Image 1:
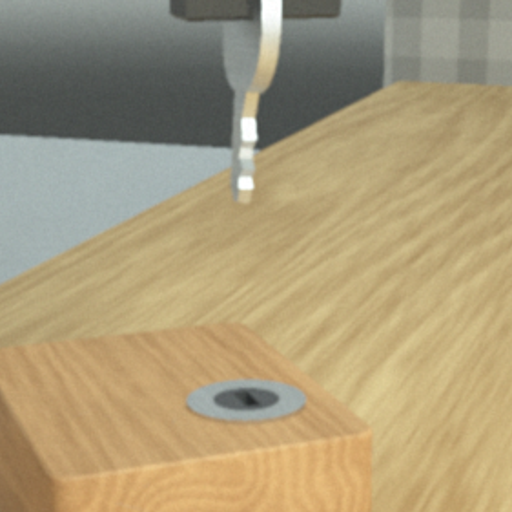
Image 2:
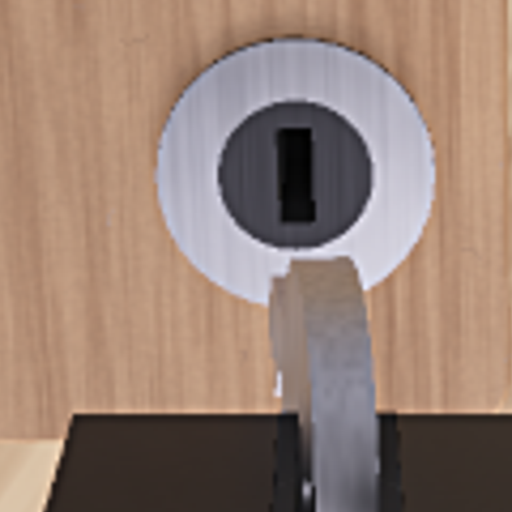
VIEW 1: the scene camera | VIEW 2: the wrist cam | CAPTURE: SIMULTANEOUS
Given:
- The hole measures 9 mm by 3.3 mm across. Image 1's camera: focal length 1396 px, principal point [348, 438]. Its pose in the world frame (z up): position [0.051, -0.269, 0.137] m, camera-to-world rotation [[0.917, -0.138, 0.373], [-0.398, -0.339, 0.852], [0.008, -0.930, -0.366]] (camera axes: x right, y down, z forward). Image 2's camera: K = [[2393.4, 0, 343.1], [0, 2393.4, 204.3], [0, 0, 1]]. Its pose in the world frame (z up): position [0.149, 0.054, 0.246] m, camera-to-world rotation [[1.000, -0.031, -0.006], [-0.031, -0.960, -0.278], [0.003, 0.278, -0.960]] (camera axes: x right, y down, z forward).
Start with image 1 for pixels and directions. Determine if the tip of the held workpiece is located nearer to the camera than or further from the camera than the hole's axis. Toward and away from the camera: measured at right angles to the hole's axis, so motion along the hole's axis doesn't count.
further
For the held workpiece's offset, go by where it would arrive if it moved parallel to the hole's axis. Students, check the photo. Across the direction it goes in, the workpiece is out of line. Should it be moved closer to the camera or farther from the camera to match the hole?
Closer
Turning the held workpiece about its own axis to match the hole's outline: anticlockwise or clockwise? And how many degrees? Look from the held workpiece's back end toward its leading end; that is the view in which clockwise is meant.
anticlockwise, 2°
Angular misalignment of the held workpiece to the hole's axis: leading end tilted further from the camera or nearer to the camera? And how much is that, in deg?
nearer, 5°
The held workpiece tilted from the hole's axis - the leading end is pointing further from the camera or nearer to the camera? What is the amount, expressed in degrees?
nearer, 5°
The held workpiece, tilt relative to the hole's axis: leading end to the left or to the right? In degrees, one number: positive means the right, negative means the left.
-4
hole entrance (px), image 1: [246, 399]
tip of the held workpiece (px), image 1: [241, 201]
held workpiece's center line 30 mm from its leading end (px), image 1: [249, 48]
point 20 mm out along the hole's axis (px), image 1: [244, 308]
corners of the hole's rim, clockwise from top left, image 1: [232, 393], [246, 391], [261, 404], [246, 406]
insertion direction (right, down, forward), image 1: [-0.01, 0.93, 0.37]
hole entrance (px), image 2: [295, 176]
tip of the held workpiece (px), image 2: [286, 317]
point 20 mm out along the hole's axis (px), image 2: [291, 240]
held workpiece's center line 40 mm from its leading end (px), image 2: [336, 502]
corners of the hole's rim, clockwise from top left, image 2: [275, 129], [312, 127], [315, 222], [279, 223]
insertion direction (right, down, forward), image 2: [0.00, -0.28, 0.96]
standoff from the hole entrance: 42.2 mm
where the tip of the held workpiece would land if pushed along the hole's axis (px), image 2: [295, 168]
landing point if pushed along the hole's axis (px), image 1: [245, 397]
